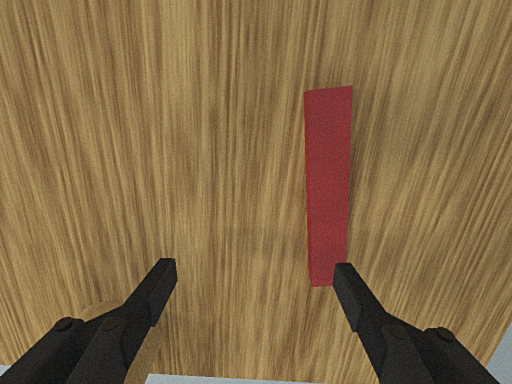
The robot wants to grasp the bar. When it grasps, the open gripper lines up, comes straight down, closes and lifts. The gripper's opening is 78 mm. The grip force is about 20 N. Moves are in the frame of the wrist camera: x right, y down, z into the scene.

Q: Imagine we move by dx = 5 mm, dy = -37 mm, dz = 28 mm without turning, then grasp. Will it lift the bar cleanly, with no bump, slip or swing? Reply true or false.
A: false

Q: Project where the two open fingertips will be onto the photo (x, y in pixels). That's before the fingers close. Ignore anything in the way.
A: (201, 194) and (326, 197)
